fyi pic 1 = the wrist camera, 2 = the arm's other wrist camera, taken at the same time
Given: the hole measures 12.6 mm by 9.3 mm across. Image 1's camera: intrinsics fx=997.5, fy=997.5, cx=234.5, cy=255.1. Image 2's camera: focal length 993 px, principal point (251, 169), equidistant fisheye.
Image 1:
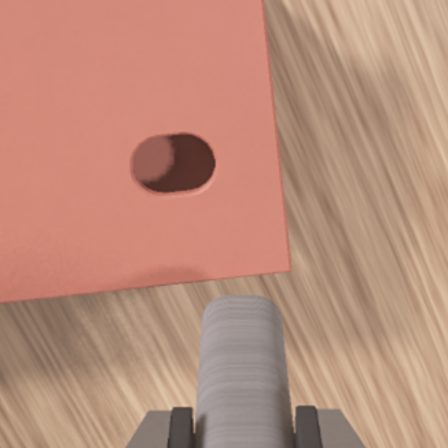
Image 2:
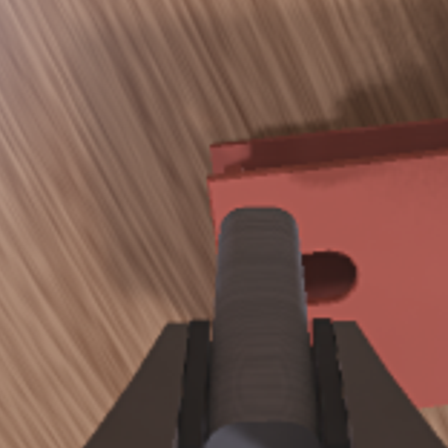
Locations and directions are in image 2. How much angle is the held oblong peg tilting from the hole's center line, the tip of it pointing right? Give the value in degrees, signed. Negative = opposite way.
0
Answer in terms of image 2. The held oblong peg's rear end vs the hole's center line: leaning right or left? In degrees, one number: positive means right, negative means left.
0
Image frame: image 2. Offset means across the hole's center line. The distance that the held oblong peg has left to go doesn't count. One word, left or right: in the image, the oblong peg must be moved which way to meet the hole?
right
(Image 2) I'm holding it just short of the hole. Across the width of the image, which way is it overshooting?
To the left.
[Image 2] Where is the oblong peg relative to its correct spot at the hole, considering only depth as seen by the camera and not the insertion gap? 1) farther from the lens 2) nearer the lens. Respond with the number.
2
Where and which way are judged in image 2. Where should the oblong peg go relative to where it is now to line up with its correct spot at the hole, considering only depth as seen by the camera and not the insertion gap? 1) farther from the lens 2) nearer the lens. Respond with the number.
1
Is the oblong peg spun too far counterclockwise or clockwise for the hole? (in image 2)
Clockwise
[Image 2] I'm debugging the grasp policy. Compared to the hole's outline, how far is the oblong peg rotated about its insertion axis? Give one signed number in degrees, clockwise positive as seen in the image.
6°
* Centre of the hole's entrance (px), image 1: (173, 166)
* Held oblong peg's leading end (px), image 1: (241, 320)
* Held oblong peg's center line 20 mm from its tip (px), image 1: (243, 390)
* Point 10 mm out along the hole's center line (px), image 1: (169, 185)
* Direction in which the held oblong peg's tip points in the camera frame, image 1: [0.00, -0.35, 0.93]
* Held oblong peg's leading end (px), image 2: (258, 232)
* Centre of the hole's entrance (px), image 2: (319, 278)
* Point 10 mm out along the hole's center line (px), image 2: (323, 307)
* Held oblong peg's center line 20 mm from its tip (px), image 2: (260, 301)
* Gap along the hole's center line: 19.0 mm
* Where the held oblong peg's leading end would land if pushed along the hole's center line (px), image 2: (257, 182)
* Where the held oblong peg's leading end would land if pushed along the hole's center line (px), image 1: (240, 270)
